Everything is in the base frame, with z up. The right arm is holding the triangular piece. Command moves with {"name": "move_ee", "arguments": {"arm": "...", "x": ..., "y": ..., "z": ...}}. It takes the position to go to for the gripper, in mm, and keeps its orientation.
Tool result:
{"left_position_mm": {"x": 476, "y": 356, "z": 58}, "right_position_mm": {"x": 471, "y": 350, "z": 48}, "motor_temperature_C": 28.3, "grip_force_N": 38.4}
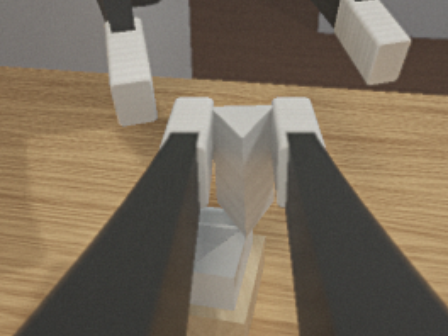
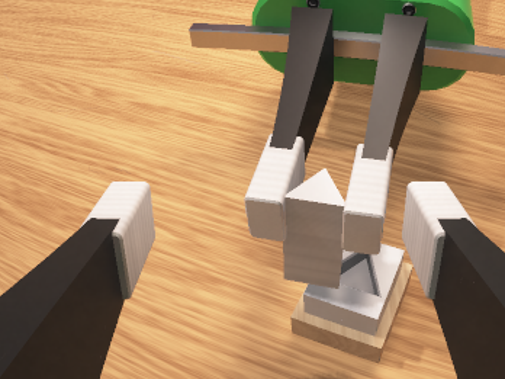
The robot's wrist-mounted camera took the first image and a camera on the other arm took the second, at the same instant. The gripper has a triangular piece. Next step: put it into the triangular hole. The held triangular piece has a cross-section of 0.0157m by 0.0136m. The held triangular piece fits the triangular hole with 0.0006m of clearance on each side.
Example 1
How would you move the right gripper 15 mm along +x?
{"name": "move_ee", "arguments": {"arm": "right", "x": 486, "y": 350, "z": 48}}
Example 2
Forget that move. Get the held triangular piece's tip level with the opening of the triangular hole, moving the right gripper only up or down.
{"name": "move_ee", "arguments": {"arm": "right", "x": 471, "y": 350, "z": 44}}
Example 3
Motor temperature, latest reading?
28.3 C
